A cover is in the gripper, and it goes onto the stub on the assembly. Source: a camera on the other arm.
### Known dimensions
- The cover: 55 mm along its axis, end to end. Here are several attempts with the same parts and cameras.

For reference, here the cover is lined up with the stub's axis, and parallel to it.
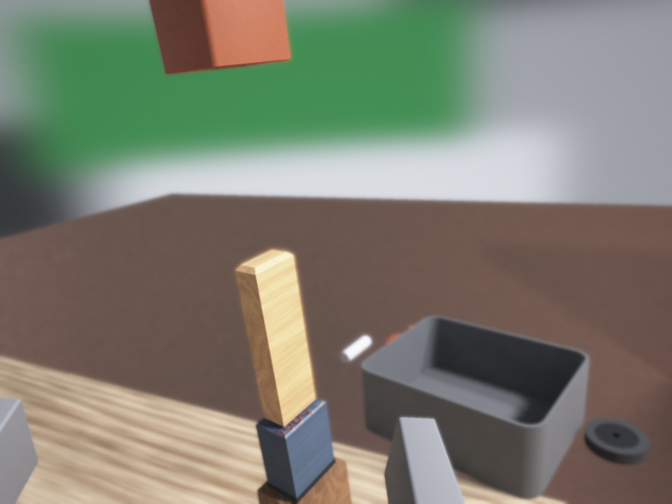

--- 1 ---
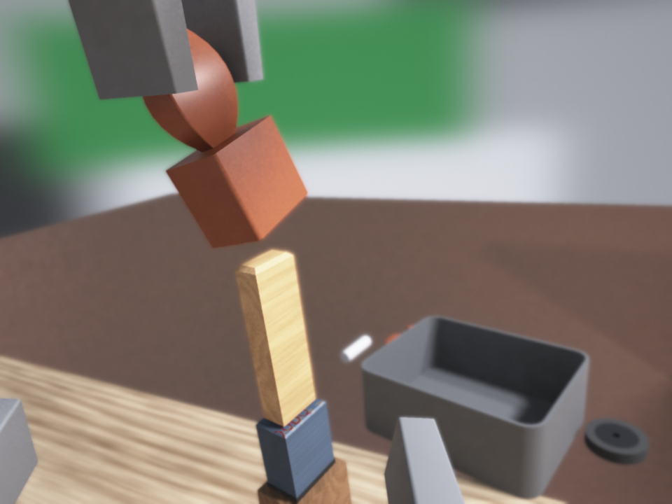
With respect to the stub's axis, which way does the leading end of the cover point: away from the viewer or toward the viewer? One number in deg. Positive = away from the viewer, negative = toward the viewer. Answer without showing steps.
2
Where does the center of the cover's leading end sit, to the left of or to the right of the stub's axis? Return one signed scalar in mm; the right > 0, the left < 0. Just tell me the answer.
1.3
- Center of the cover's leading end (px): [261, 220]
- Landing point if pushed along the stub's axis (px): [268, 256]

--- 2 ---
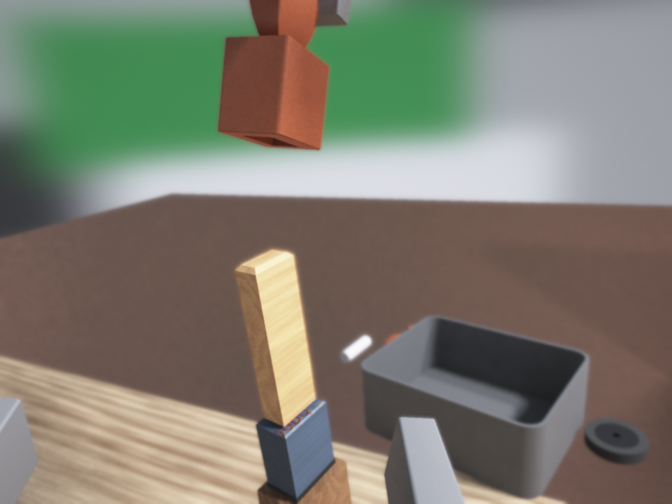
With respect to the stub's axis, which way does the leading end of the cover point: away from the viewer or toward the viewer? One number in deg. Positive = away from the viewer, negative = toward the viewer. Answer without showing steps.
-14
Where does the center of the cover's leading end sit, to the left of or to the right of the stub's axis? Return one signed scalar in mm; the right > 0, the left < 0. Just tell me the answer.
7.9
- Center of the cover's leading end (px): [271, 141]
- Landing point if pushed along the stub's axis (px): [288, 246]

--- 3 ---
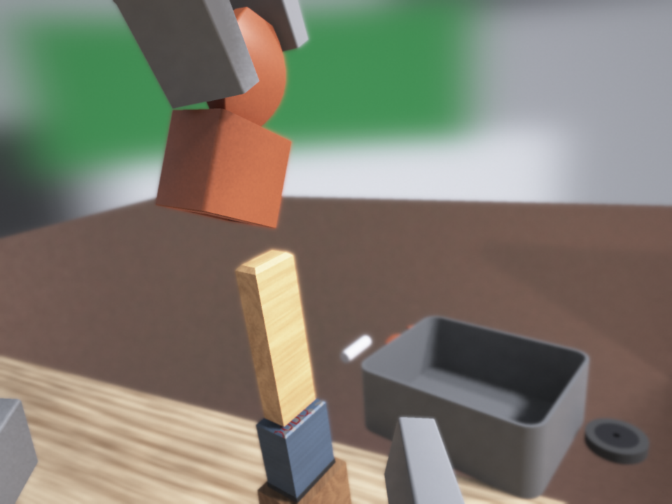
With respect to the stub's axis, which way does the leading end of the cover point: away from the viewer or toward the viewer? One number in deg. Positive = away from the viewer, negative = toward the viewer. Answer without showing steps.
-18
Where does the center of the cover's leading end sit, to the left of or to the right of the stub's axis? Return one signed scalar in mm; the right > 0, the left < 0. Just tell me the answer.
-10.4
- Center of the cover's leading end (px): [217, 217]
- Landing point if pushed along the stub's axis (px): [229, 273]
